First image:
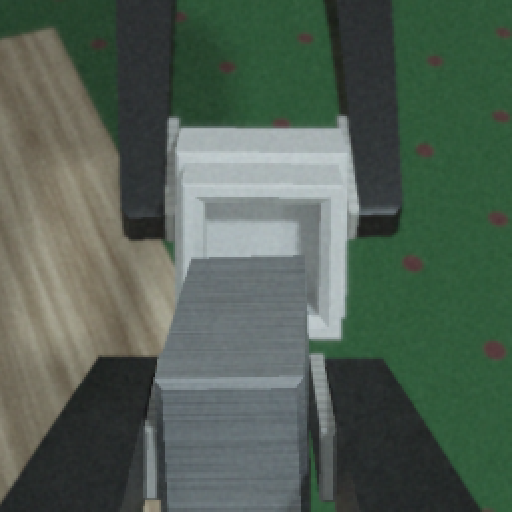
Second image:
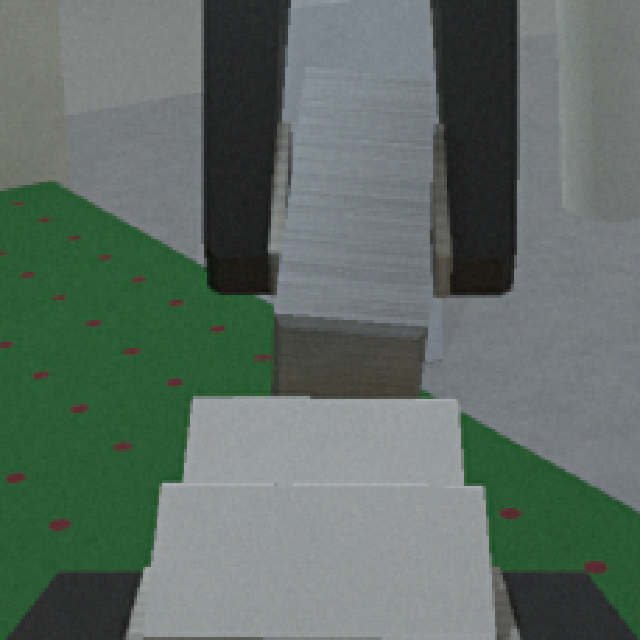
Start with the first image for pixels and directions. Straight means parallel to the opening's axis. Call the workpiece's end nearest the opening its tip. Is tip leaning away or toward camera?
away

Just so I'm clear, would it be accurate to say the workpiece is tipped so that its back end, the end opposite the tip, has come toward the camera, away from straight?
Yes

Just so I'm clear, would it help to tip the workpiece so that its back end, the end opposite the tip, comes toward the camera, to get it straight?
No

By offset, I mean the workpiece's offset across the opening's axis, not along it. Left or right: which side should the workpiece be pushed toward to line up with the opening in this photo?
right

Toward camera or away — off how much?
1 mm away from the camera.

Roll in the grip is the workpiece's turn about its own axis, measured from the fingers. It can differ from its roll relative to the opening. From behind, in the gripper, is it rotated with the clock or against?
against

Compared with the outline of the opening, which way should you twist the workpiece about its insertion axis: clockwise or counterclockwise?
Twist it clockwise.

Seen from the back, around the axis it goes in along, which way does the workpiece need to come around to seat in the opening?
Clockwise

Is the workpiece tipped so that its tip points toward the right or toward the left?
Its tip points toward the right.
